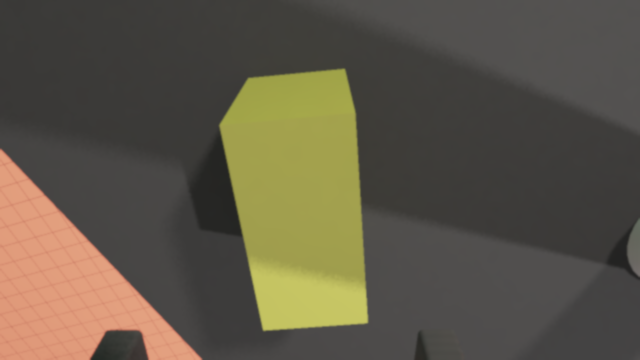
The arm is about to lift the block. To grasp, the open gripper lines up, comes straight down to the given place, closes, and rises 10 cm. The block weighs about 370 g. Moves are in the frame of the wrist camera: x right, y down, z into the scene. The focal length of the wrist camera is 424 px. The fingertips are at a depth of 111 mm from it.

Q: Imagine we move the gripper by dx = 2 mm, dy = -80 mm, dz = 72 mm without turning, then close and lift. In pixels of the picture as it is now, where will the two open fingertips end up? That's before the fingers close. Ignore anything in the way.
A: (219, 98) and (381, 98)

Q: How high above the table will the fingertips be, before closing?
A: 49 mm

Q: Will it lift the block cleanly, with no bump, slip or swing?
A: Yes

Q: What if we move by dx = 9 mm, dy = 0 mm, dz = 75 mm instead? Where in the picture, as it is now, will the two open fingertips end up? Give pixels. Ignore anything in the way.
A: (238, 281) and (397, 281)

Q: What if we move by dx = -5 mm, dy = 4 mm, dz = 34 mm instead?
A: (174, 321) and (378, 321)

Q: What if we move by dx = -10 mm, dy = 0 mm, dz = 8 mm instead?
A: (123, 339) and (373, 339)

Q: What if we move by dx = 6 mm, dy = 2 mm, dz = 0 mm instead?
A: (168, 358) and (435, 358)
